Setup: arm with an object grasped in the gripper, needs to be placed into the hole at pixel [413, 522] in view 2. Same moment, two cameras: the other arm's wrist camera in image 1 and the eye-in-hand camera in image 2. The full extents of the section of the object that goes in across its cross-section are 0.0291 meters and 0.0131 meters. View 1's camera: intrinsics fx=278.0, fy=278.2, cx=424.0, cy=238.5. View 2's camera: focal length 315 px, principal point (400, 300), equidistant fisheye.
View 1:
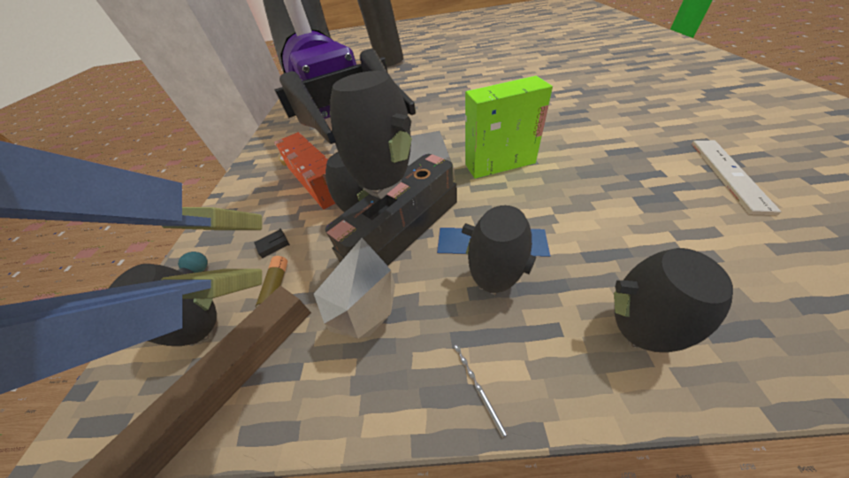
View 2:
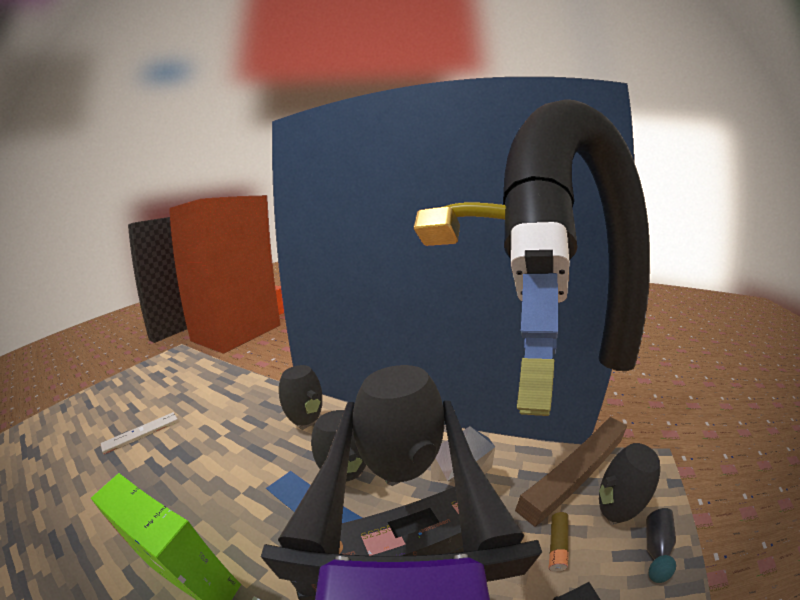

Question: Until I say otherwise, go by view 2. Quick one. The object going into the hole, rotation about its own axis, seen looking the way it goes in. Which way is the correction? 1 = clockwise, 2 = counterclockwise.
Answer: 1
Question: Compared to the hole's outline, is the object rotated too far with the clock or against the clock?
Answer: against
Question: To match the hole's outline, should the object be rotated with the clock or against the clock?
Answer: with
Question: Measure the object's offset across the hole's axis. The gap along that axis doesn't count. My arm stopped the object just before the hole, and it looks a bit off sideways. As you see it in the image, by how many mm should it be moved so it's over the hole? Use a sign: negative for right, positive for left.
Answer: -5.3 mm
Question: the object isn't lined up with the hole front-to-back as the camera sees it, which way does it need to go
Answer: forward, toward the camera
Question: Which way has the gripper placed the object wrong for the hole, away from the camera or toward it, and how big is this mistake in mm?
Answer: Away from the camera, 18.6 mm.
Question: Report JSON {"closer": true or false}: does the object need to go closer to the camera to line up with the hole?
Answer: {"closer": true}
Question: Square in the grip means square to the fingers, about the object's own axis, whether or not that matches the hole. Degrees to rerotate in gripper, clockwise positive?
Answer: +29°
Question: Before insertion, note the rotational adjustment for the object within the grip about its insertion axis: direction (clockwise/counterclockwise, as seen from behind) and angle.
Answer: Clockwise, 29°
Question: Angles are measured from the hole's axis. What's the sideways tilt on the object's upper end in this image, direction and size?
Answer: Left, 2°
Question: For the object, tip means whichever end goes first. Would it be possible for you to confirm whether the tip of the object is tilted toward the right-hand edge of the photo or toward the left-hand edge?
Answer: It is tilted toward the right-hand edge.
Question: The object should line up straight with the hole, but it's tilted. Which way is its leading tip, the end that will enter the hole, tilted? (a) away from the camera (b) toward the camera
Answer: a
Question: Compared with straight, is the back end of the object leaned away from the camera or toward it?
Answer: Toward the camera
